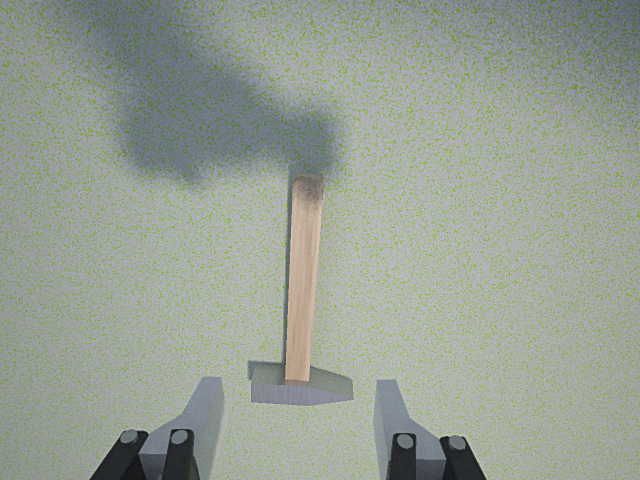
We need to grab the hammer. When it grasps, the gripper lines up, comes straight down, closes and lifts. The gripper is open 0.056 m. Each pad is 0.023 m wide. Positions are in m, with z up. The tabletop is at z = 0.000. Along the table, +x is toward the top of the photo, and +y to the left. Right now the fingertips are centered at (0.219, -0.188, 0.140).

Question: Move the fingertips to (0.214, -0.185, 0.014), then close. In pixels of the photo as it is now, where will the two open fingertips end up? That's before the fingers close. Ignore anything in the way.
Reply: (266, 255) and (349, 256)

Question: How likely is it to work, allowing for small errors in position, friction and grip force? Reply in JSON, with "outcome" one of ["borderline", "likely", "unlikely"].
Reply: {"outcome": "borderline"}

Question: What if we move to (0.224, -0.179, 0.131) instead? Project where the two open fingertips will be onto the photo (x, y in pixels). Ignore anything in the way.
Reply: (206, 373) and (350, 376)

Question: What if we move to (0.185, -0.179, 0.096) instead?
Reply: (236, 380) and (344, 381)

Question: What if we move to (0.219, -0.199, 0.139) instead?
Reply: (253, 398) and (402, 400)

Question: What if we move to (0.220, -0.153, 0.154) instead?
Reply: (111, 432) and (274, 435)
